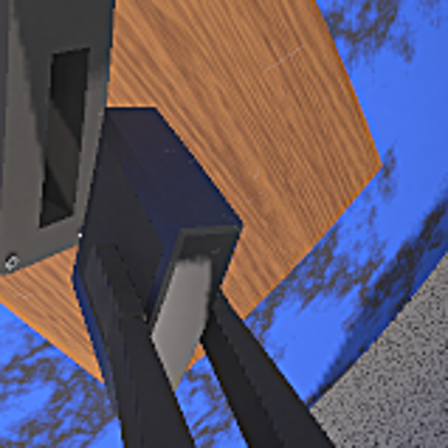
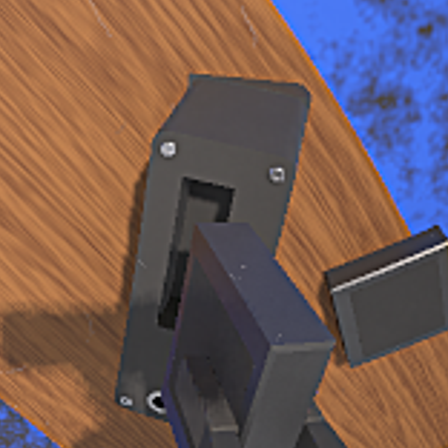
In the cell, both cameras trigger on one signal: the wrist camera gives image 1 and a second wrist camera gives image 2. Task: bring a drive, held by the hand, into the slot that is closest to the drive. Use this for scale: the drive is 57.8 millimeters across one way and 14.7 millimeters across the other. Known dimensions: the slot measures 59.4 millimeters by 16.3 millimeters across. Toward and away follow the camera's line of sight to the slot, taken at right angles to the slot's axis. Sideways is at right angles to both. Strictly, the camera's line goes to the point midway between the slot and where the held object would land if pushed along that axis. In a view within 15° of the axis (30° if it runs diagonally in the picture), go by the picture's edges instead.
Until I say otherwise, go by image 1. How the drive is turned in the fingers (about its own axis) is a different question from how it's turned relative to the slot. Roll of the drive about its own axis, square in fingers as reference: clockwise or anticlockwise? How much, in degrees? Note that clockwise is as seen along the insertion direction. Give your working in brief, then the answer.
Across its leading end, its midline runs from [90, 199] to [131, 197]
Square in the fingers, that would run from [90, 199] to [131, 197]
So it's rolled about 0°
So: 0°

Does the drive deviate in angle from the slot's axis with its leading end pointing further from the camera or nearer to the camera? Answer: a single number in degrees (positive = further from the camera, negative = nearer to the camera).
22

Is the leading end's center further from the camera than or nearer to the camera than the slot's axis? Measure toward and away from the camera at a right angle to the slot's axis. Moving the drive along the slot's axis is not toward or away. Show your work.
Image 1: leading end at [111, 198], slot at [64, 141]
Image 2: leading end at [201, 313], slot at [193, 263]
Let g be the gap along the axis, d the offset away from image 1's camera, and s the offset downward in image 1
s ≈ 8.9 mm
In image 1 it looks 19.0 mm out along the axis: 0.76 g + 0.65 d - 0.02 s = 19.0
In image 2 it looks 7.8 mm across the axis (right is positive): -0.93 d + 0.38 s = 7.8
Solving: g = 29.3 mm, d = -4.8 mm
So: Nearer

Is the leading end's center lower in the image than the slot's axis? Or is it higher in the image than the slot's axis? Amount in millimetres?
Lower, 8.9 mm

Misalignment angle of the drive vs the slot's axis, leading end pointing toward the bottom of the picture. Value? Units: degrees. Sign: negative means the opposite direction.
-20

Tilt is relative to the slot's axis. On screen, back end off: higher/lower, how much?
Lower, 20°

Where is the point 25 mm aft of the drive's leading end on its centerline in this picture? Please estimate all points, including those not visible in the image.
[138, 254]

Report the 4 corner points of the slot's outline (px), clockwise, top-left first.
[51, 54], [89, 46], [73, 215], [38, 229]

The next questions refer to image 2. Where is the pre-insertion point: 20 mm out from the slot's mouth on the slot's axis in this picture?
[177, 299]

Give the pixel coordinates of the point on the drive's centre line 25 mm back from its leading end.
[229, 369]

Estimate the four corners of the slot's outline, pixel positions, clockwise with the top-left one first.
[182, 176], [234, 188], [200, 338], [156, 325]

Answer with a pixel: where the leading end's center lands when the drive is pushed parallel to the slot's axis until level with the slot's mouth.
[222, 257]

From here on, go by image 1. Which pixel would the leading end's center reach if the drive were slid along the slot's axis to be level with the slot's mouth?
[43, 162]

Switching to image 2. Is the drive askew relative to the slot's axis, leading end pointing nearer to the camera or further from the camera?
Further

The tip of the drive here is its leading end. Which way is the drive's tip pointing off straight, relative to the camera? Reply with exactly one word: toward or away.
away
